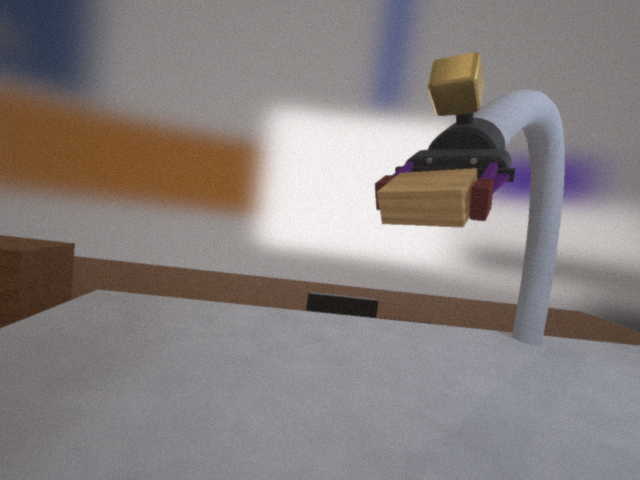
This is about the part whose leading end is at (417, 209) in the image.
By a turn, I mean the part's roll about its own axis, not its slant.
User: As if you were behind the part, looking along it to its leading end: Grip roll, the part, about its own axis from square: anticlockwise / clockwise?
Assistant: Clockwise
